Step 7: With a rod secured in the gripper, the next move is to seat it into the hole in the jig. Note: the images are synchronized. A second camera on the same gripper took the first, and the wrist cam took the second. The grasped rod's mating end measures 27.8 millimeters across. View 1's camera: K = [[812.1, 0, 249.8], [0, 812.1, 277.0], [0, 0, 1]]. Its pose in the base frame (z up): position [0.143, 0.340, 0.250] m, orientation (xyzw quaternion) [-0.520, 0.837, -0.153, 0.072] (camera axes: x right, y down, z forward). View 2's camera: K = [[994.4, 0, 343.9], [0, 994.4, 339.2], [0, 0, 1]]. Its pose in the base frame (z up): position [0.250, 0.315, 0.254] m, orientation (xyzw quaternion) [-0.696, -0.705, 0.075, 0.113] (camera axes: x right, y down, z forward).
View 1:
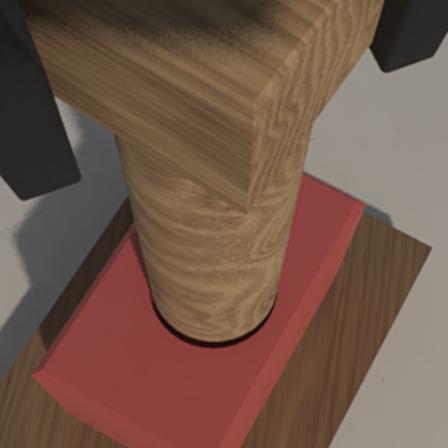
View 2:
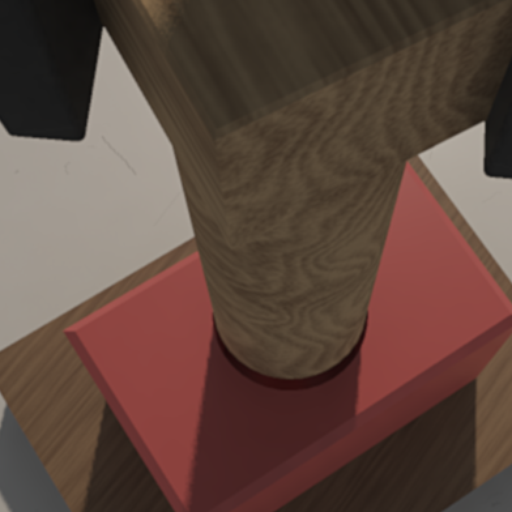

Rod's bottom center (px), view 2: x=290, y=304
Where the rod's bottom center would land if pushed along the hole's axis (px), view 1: x=214, y=287
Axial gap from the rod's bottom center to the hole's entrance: 5 mm
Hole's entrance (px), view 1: x=213, y=286
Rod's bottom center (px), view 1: x=214, y=280
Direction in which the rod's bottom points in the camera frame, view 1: [-0.04, 0.33, 0.94]
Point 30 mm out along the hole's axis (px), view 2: x=291, y=259

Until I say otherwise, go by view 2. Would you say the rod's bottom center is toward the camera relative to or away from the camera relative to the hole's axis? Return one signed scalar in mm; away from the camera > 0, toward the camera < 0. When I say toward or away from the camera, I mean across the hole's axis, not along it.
0
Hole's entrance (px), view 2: x=290, y=314
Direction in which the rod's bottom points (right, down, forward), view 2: [-0.05, 0.26, 0.96]
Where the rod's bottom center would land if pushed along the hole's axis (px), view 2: x=290, y=312
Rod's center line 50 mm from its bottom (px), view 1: x=213, y=178
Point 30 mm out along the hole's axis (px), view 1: x=212, y=235
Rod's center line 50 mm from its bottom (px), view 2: x=291, y=192
